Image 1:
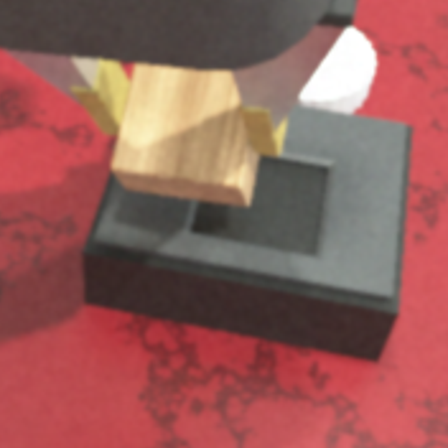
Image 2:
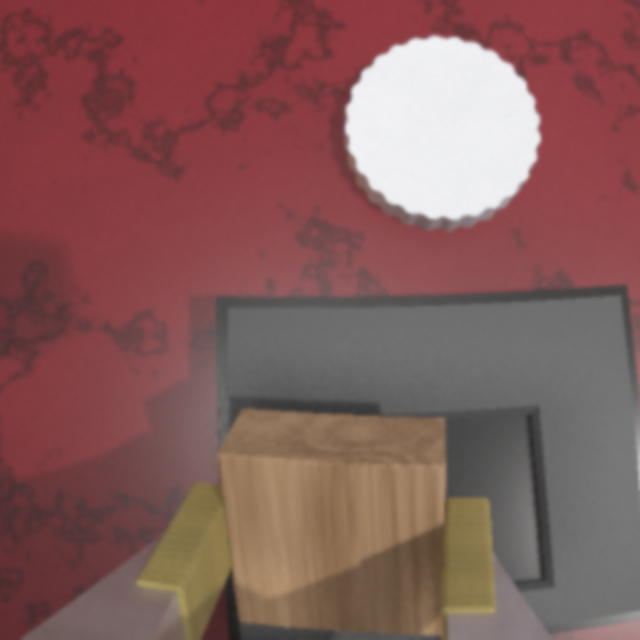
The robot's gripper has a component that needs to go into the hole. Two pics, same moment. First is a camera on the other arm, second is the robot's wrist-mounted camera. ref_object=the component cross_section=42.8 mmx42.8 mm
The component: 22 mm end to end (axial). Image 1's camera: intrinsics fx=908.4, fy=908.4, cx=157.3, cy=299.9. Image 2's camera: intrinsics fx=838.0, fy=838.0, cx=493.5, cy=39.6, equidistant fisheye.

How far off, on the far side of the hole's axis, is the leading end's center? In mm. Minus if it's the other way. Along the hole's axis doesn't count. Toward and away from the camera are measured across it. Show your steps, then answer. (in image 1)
Leading end at (199, 139), hole at (261, 196)
Gap along the axis ≈ 17.6 mm
Pushed straight in, it lands at (195, 174)
Its miss has a component of 12.3 px away from the camera
Scale that way ≈ 2.06 px/mm
Offset = 12.3 / 2.06 = 6.0 mm
=> 6.0
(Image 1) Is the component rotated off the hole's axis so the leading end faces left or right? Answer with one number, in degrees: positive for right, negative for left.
10
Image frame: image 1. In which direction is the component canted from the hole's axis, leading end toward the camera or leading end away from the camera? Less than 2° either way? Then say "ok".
away
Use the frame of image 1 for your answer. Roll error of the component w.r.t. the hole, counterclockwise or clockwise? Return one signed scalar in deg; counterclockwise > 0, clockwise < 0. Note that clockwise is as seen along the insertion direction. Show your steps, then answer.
Across its leading end, its midline runs from (142, 131) to (258, 146)
Matched to the hole, that would run from (141, 133) to (259, 144)
So it's rolled about 2° clockwise
=> -2
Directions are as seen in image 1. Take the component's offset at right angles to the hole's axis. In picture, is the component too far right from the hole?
No
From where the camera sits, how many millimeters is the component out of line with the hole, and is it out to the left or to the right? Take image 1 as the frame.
24.2 mm, to the left
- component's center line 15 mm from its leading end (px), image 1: (191, 122)
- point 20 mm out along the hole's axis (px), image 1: (269, 155)
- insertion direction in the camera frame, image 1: [-0.03, 0.59, 0.81]
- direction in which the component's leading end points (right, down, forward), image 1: [0.21, 0.19, 0.96]
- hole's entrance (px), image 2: (451, 505)
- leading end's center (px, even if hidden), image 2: (347, 498)
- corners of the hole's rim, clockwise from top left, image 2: (355, 422), (532, 413), (546, 581), (366, 596)
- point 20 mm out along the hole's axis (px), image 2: (462, 512)
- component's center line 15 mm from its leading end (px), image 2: (338, 535)
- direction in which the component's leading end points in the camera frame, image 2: [-0.04, -0.01, 1.00]
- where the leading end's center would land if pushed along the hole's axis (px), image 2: (347, 493)
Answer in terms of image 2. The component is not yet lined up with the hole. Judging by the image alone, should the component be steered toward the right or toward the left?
Toward the right
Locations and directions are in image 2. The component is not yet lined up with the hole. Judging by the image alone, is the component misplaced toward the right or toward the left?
Toward the left
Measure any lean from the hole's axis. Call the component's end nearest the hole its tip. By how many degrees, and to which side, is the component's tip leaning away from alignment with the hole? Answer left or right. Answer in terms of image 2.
7 degrees, right
